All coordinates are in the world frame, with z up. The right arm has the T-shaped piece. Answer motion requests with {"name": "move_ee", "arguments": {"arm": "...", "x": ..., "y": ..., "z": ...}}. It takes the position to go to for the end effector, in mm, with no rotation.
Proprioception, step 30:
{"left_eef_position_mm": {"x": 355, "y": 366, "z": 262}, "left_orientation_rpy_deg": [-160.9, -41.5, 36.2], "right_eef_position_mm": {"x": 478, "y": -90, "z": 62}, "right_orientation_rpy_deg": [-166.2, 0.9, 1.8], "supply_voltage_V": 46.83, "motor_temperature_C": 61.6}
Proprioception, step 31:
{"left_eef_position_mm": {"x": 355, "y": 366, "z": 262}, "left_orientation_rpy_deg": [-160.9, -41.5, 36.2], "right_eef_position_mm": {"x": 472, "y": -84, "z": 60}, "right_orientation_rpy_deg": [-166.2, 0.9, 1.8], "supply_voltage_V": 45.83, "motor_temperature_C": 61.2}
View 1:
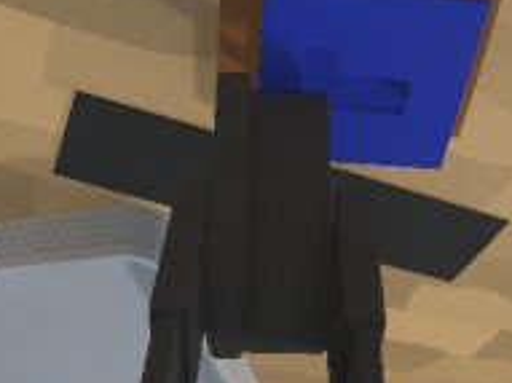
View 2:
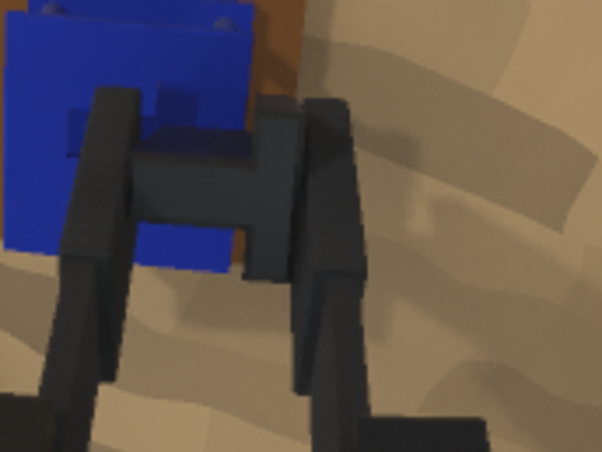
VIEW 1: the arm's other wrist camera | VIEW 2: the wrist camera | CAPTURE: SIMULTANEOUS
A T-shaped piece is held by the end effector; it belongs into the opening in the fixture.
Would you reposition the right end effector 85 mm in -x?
{"name": "move_ee", "arguments": {"arm": "right", "x": 387, "y": -84, "z": 60}}
